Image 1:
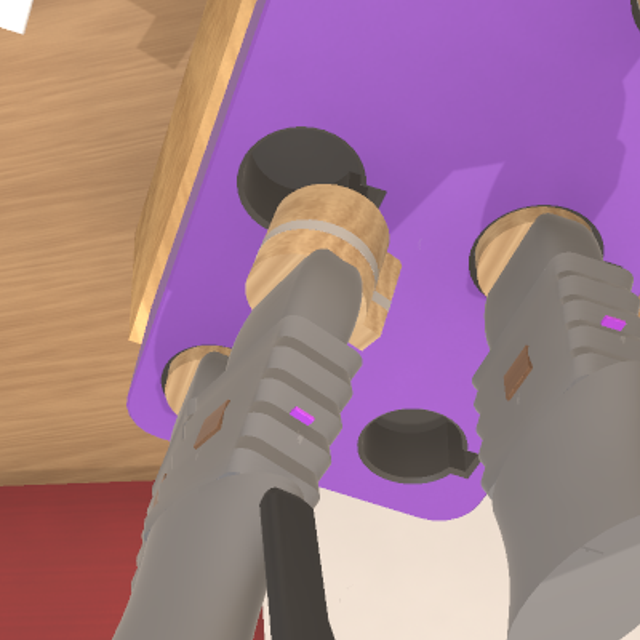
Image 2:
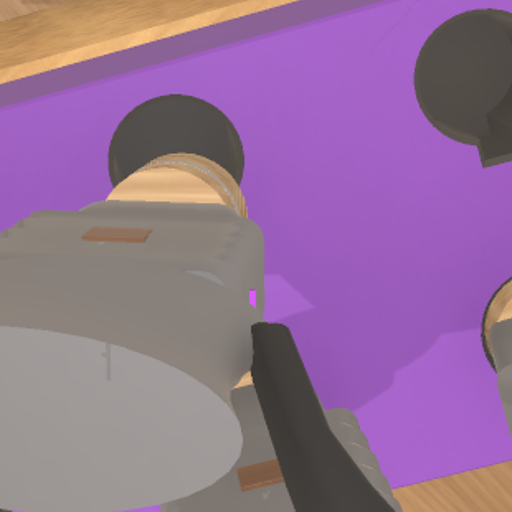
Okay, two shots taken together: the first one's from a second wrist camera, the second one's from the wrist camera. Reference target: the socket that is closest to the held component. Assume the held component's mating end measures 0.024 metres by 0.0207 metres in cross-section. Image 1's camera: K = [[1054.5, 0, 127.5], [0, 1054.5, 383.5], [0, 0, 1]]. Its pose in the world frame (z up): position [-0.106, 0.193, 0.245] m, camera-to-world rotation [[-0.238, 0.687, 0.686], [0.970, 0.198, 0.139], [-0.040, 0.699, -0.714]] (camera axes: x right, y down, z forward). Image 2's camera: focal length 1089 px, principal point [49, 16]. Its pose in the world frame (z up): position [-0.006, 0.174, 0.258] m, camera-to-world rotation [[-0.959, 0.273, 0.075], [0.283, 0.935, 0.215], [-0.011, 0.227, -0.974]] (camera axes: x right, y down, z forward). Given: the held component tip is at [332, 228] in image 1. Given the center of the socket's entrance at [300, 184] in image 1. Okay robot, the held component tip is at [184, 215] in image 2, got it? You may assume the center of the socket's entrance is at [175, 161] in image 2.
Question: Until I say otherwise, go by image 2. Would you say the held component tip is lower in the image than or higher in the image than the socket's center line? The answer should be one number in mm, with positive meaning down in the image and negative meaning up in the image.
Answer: +6.8
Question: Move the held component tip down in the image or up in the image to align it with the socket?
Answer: up
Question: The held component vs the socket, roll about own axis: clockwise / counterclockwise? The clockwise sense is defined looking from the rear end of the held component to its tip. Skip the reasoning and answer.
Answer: clockwise
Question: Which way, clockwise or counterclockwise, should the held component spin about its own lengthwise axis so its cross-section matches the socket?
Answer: counterclockwise
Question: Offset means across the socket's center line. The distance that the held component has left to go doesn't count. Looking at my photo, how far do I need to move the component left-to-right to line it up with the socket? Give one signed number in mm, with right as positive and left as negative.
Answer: -0.9 mm
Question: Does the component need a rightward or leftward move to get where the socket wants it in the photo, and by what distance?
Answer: Leftward, 0.9 mm
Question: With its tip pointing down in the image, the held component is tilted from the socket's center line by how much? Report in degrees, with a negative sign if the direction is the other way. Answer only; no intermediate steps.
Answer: +5
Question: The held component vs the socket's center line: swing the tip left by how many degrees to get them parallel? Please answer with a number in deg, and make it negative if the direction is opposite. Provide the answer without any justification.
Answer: +13
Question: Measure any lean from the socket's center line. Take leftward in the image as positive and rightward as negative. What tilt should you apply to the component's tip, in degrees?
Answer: 13°
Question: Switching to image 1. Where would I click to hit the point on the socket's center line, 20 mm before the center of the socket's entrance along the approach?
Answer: [293, 247]
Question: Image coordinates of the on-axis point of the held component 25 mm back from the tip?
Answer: [294, 328]
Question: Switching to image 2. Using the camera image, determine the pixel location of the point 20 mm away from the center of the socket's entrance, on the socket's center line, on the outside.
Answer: [184, 190]
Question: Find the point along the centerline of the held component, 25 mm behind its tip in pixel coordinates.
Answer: [157, 246]
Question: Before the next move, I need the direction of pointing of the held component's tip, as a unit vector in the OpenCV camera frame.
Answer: [0.28, 0.00, 0.96]
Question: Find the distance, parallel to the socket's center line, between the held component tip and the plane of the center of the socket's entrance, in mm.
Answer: 9.3 mm
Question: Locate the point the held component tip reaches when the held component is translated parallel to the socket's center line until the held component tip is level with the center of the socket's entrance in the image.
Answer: [180, 200]
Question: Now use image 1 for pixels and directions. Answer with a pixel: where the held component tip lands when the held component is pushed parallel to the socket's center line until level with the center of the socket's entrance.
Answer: [333, 200]
